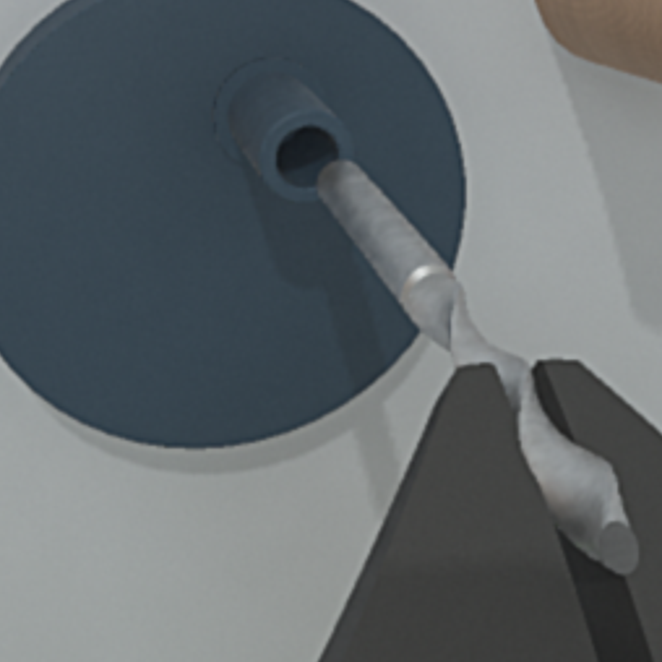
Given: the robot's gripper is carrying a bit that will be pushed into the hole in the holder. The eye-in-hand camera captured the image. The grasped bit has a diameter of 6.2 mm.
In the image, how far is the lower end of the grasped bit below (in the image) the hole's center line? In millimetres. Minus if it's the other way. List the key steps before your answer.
Leading end at [338, 181], hole at [308, 158]
Gap along the axis ≈ 0.1 mm
Pushed straight in, it lands at [338, 181]
Its miss has a component of 22.3 px toward the bottom of the picture
Scale that way ≈ 7.48 px/mm
Offset = 22.3 / 7.48 = 3.0 mm
Final answer: 3.0

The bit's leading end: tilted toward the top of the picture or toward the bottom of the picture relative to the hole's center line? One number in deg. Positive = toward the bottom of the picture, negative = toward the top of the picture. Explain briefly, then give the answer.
Leading end at [338, 181]
50 mm back along its center line: [500, 383]
If it were straight, that would be at [500, 383]
The difference has a component of 0.0 px toward the bottom of the picture
At about 10.15 px/mm, that's 0.0 / 10.15 = 0.0 mm
Its tail end leans asin(0.0 / 50) = 0° that way
Final answer: 0
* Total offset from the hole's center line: 5.2 mm
